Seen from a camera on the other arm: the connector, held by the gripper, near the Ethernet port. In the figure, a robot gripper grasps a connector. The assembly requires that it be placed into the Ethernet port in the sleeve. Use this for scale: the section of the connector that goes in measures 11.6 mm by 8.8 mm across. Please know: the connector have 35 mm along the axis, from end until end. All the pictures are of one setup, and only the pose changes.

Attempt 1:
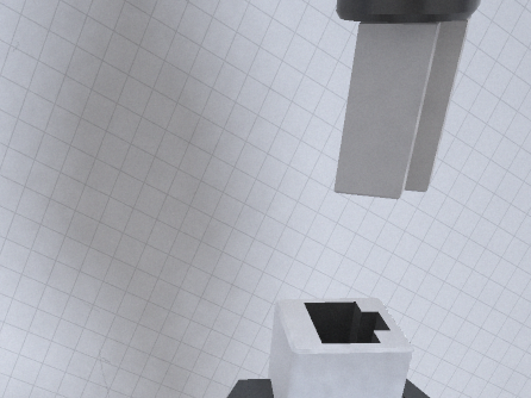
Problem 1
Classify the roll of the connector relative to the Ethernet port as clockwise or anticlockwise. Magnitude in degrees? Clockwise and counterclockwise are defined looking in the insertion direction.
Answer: Clockwise, 25 deg
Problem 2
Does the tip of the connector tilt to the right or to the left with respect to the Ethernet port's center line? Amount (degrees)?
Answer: Left, 1 deg
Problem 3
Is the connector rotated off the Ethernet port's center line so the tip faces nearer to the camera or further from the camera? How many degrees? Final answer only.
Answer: Further, 2 deg
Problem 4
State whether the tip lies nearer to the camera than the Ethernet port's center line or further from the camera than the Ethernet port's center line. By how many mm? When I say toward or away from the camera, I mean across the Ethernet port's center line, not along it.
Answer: Nearer, 3.9 mm
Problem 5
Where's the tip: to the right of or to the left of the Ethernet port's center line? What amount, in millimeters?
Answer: Right, 1.3 mm
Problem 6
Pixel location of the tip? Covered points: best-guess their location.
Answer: [375, 181]
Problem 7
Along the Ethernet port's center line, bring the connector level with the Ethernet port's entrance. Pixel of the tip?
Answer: [348, 335]

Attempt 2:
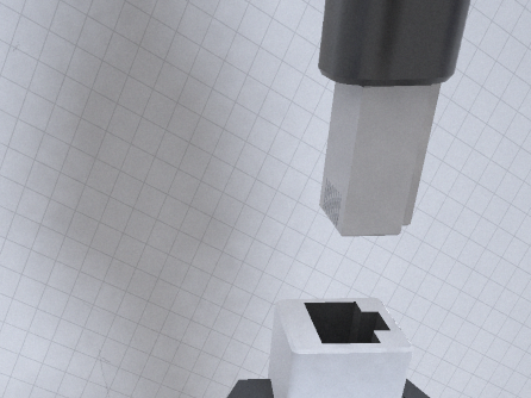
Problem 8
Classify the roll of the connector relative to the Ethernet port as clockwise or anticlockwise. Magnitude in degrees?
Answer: 0 deg
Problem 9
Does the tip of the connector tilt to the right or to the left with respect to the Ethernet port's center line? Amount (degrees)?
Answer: 0 deg
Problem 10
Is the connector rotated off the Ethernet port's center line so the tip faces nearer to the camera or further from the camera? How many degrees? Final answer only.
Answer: 0 deg
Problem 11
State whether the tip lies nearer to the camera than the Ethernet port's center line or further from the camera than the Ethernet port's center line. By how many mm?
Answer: 0.0 mm
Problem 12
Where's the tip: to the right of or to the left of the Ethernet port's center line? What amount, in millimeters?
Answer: 0.0 mm
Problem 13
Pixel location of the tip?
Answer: [356, 220]
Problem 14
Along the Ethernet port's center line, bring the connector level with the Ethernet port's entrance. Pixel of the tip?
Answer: [339, 321]

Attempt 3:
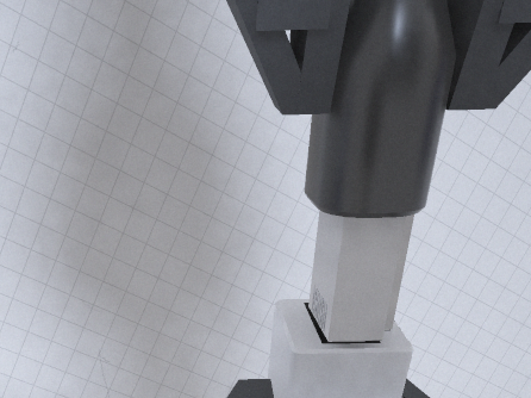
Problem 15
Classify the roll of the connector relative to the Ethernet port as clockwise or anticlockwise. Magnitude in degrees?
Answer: 0 deg
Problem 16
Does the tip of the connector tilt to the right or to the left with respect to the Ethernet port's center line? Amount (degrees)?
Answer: Right, 1 deg
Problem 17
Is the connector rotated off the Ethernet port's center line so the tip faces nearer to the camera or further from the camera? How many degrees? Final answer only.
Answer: Nearer, 4 deg
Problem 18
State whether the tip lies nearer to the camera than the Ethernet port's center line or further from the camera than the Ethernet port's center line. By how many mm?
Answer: Nearer, 1.7 mm
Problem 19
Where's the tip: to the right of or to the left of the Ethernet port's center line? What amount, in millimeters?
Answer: Right, 0.4 mm
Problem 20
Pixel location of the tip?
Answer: [342, 323]
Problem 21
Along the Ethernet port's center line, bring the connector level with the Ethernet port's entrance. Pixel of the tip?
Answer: [342, 327]

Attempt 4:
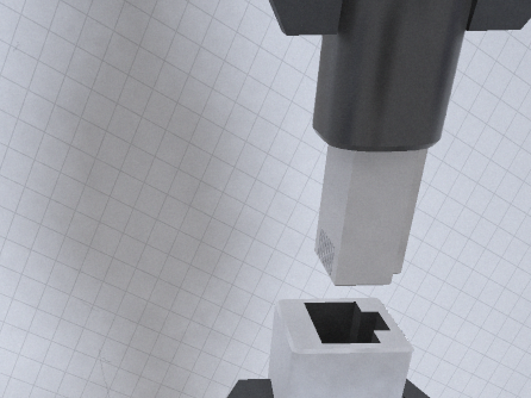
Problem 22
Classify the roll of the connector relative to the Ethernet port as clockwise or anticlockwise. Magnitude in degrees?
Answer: 0 deg
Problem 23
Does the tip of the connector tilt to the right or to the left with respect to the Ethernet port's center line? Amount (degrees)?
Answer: 0 deg
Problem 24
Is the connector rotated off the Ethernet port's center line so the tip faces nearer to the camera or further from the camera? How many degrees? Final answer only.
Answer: 0 deg
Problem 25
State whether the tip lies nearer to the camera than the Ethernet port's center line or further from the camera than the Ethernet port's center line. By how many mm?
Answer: Nearer, 0.1 mm
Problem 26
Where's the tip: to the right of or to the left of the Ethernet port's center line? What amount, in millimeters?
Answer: Right, 0.1 mm
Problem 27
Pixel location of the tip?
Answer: [349, 268]
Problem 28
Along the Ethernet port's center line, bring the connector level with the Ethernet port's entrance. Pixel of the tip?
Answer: [340, 322]

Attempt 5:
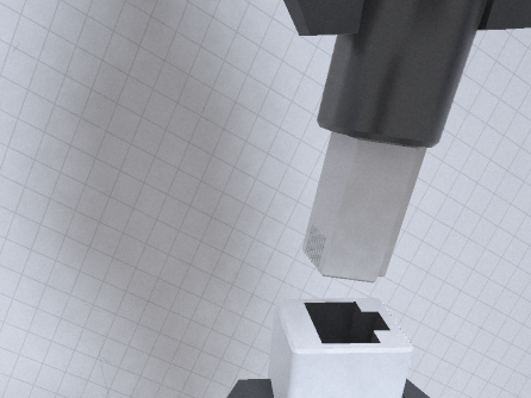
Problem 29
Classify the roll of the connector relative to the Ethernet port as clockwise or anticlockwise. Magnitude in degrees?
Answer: 0 deg
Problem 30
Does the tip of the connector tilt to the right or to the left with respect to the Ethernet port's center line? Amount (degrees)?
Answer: Left, 7 deg
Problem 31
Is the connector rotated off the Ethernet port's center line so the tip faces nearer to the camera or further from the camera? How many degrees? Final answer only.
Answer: Nearer, 8 deg
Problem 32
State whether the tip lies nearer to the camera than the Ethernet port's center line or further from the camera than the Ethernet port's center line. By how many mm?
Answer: Further, 0.4 mm
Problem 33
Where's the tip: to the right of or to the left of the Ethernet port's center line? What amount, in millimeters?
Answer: Left, 1.6 mm
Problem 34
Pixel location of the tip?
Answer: [336, 266]
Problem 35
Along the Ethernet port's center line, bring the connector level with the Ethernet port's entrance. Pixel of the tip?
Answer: [327, 319]

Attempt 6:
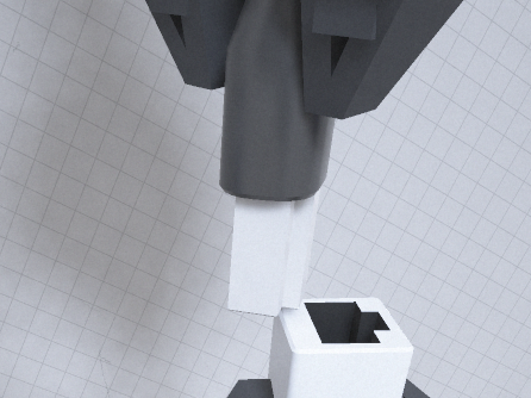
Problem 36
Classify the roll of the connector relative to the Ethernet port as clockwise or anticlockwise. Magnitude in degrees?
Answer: Clockwise, 20 deg
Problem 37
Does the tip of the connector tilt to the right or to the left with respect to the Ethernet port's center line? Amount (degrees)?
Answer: Left, 1 deg
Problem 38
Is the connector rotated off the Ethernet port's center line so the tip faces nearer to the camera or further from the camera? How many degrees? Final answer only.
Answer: Nearer, 1 deg
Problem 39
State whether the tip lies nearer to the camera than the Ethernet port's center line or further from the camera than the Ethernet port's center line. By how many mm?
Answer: Further, 3.2 mm
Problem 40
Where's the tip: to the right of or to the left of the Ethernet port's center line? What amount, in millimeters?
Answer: Left, 10.7 mm
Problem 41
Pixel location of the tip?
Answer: [261, 297]
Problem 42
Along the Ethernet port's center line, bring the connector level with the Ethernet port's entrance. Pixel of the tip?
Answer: [260, 305]

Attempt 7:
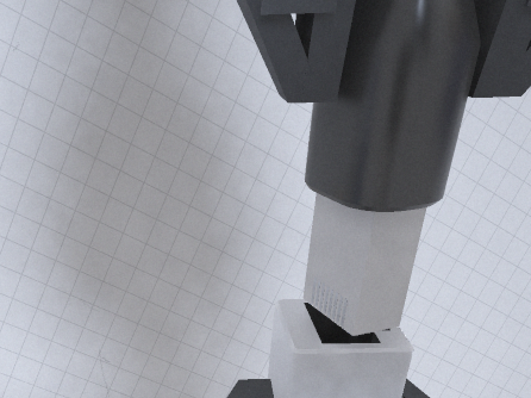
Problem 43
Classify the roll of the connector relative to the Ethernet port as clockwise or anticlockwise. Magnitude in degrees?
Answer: Anticlockwise, 19 deg
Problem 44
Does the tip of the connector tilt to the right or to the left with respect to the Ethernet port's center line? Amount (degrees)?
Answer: 0 deg
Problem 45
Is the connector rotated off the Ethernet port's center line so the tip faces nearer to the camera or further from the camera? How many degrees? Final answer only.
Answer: 0 deg
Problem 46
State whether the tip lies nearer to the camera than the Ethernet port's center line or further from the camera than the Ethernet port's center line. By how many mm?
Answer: Nearer, 1.4 mm
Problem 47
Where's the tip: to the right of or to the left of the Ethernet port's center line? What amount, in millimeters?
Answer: Right, 0.9 mm
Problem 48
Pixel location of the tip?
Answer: [348, 313]
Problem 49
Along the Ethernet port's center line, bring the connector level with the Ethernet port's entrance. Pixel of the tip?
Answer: [346, 326]

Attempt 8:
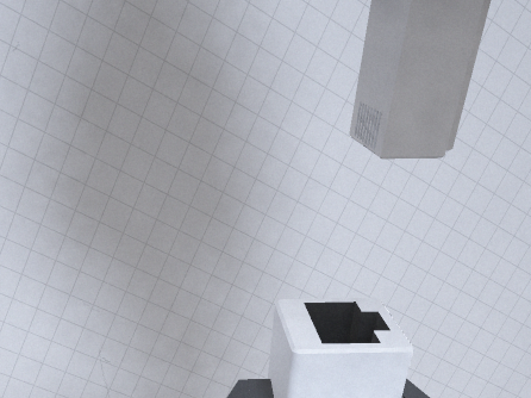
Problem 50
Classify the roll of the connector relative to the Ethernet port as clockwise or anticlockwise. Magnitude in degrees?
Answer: Anticlockwise, 2 deg
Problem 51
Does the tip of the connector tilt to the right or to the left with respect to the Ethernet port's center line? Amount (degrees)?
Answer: Left, 1 deg
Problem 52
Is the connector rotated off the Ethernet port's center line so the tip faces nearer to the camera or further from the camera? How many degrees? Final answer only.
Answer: 0 deg
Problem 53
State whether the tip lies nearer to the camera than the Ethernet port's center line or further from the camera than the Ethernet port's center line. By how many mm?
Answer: Nearer, 0.1 mm
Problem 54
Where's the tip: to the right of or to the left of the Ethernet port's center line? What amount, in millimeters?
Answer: Right, 2.5 mm
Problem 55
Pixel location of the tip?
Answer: [393, 147]
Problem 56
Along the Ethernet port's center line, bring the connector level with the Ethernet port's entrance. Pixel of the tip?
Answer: [359, 324]
